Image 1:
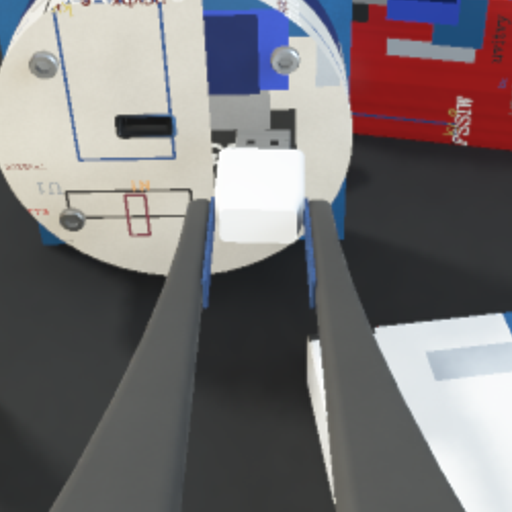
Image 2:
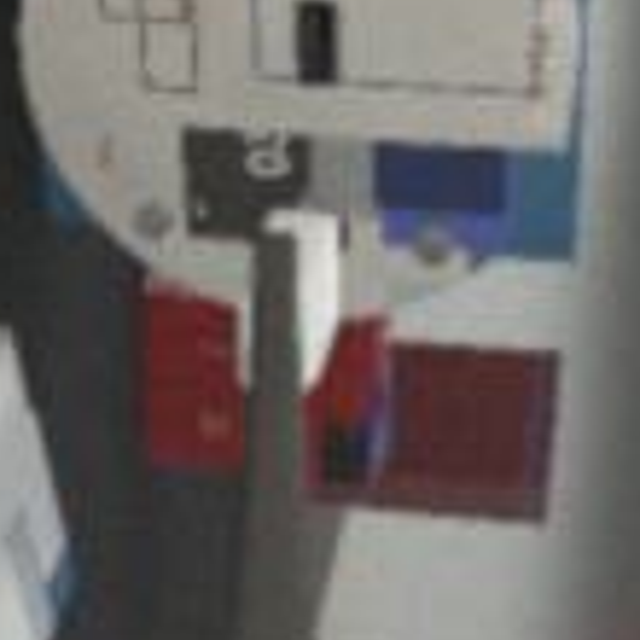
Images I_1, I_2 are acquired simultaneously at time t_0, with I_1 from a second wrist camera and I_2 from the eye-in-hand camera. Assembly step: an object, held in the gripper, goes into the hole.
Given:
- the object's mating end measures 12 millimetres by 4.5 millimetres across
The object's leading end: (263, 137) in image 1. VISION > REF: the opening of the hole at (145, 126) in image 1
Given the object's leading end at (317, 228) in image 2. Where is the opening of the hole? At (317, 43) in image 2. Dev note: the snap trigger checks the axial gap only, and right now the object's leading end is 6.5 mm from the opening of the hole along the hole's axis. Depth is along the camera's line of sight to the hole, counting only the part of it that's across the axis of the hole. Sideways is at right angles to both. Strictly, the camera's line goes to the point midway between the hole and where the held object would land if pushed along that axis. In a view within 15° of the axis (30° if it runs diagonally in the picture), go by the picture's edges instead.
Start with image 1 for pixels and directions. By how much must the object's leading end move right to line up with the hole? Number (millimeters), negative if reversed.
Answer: -27.2
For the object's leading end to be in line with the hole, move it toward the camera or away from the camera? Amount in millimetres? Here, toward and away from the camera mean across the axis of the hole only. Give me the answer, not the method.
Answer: away, 4.2 mm
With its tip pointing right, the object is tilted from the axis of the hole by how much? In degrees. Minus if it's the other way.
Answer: +2
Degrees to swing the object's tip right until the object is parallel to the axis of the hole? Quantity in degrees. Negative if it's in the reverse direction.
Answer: -2
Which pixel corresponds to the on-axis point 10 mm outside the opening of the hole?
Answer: (141, 151)
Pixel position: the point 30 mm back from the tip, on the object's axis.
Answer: (258, 216)
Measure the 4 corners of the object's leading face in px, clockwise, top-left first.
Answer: (236, 128), (289, 129), (289, 146), (237, 145)
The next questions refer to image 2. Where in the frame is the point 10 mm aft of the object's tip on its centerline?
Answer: (305, 260)
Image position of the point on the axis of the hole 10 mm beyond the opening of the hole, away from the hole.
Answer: (302, 70)
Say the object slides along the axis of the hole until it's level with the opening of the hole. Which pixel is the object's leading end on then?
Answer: (326, 207)
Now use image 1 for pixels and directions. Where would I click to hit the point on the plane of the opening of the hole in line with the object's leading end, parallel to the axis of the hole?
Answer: (263, 121)
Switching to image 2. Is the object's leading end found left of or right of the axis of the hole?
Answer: right
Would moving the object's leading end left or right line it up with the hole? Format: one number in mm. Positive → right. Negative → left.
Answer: -11.8
